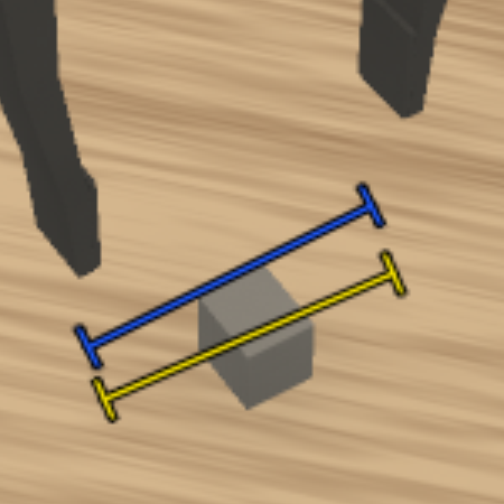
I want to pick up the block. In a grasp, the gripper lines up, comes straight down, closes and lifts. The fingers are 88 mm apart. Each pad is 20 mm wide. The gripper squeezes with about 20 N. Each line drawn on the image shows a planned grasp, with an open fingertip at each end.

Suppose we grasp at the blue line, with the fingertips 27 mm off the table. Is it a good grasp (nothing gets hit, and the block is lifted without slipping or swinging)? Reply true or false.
false
